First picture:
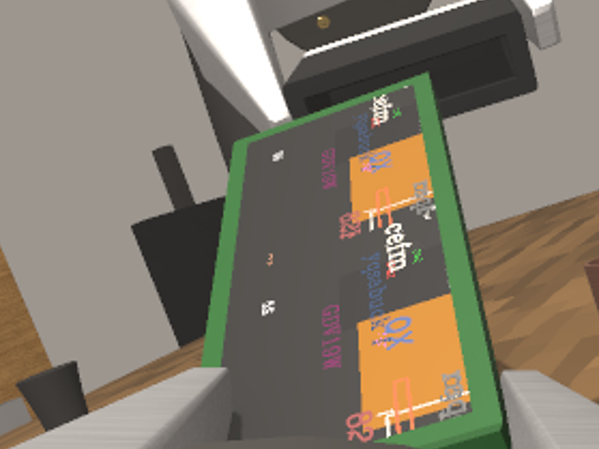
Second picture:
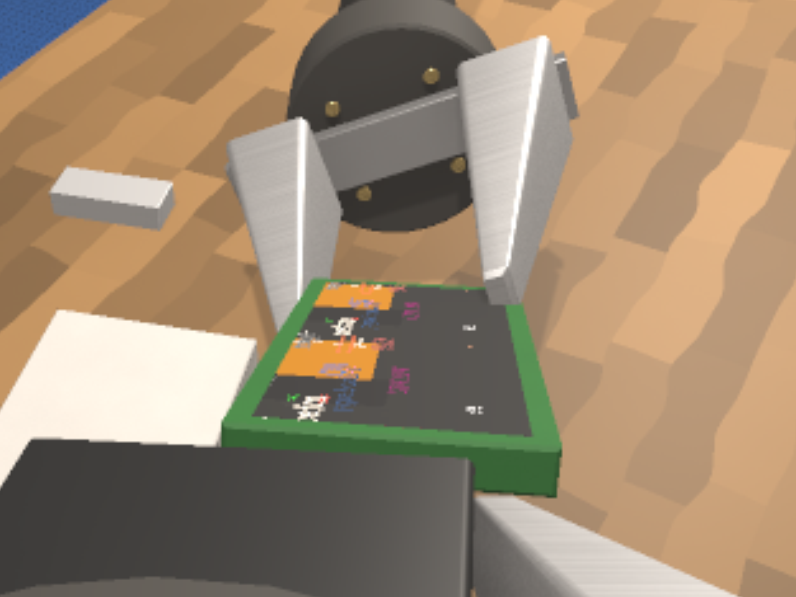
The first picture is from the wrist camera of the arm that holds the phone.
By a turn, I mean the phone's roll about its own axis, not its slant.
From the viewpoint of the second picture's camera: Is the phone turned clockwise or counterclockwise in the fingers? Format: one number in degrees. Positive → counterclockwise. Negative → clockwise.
-20

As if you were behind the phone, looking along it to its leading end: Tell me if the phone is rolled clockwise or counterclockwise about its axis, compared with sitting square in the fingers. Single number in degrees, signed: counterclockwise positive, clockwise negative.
20

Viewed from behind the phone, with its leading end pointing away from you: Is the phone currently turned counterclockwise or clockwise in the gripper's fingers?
Counterclockwise
